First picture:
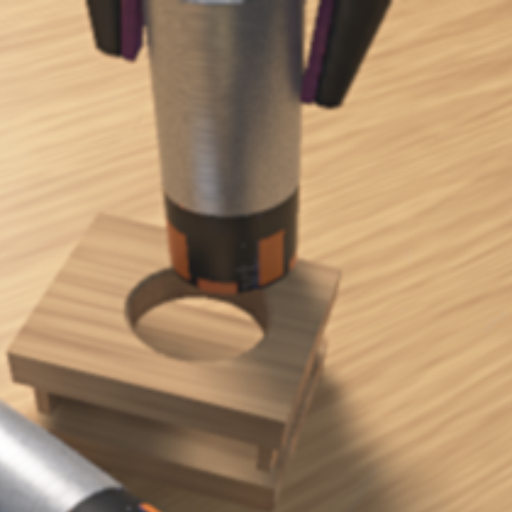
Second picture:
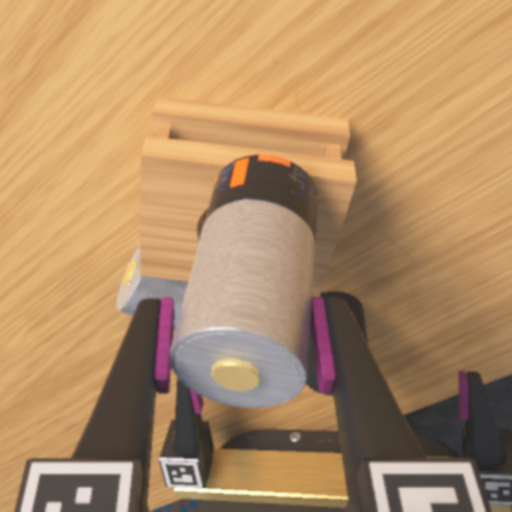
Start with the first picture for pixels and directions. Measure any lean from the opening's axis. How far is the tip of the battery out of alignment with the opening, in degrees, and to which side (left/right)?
5 degrees, right
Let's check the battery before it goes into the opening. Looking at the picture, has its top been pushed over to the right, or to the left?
Left
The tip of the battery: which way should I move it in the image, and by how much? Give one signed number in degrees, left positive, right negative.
5°
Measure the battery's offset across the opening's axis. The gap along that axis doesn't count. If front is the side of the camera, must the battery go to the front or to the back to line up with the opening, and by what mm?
To the front, 15.5 mm.
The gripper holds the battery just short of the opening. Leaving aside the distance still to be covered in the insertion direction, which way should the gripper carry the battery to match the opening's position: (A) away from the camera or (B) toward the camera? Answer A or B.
B
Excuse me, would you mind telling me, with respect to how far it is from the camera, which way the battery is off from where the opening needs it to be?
Too far from the camera
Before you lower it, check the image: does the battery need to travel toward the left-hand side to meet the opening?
Yes
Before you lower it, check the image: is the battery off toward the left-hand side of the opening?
No
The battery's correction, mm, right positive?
-6.3 mm
